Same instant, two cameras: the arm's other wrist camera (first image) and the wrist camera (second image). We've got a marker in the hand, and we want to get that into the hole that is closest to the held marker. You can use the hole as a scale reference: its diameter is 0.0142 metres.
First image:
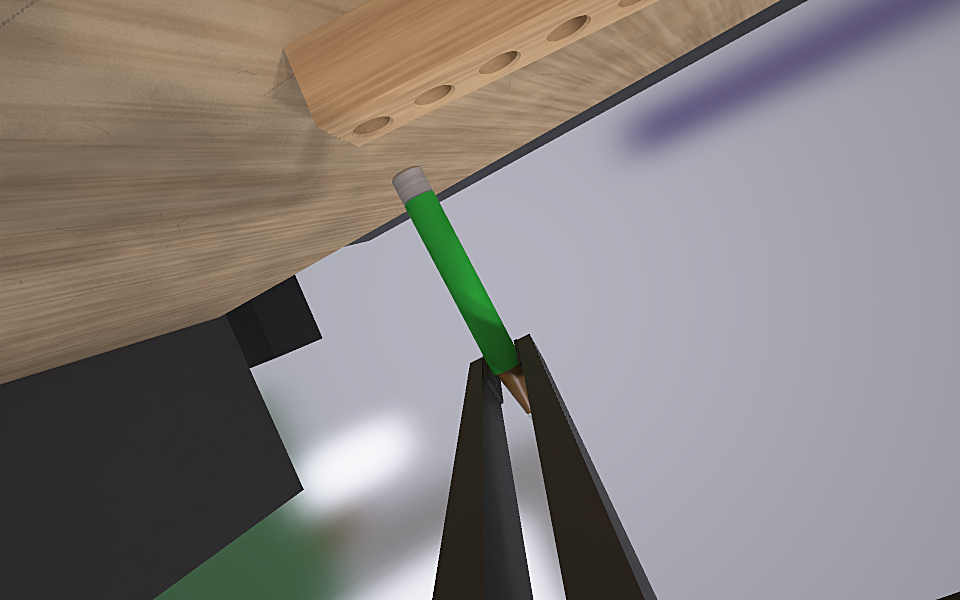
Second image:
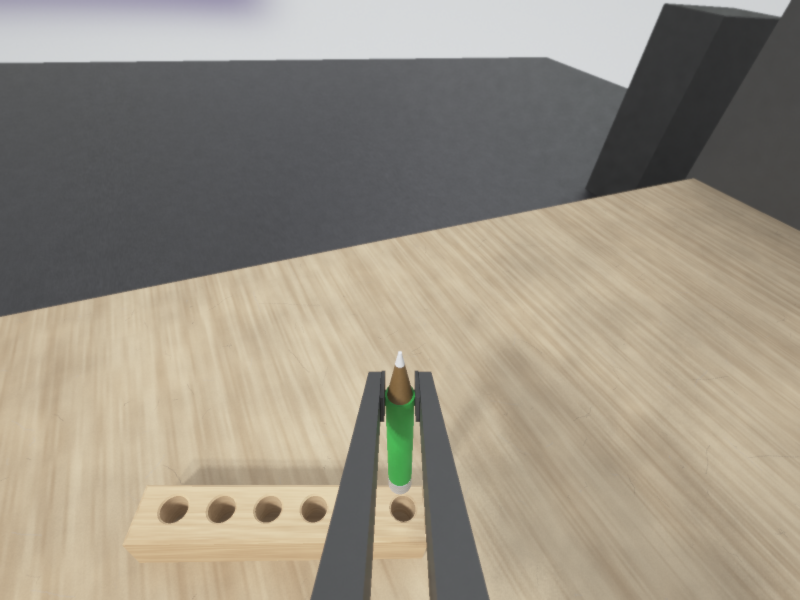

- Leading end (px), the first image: (405, 173)
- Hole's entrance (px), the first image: (372, 127)
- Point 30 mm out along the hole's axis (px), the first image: (404, 204)
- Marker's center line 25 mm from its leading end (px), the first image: (436, 232)
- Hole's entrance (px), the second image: (403, 507)
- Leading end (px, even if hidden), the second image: (400, 483)
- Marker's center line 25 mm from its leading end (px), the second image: (400, 461)
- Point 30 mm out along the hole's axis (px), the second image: (409, 484)
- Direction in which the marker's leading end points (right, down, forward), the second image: [0.00, 0.74, 0.67]
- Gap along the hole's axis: 18.3 mm
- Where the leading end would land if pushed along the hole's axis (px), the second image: (396, 497)
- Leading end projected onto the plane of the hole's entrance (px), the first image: (386, 127)
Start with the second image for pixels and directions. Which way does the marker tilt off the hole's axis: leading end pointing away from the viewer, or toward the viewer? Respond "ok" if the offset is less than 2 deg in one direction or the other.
ok
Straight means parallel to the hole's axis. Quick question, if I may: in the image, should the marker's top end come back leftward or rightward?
It should come back 5° rightward.
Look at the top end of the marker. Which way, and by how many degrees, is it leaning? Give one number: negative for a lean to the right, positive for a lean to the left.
+5°
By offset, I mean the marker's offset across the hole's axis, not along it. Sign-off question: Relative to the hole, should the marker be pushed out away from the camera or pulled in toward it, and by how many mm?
In toward the camera, 4.4 mm
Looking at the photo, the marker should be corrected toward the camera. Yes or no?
Yes
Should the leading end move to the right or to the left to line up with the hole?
Right
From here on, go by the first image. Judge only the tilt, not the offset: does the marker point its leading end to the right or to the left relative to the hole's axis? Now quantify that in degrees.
5 deg left
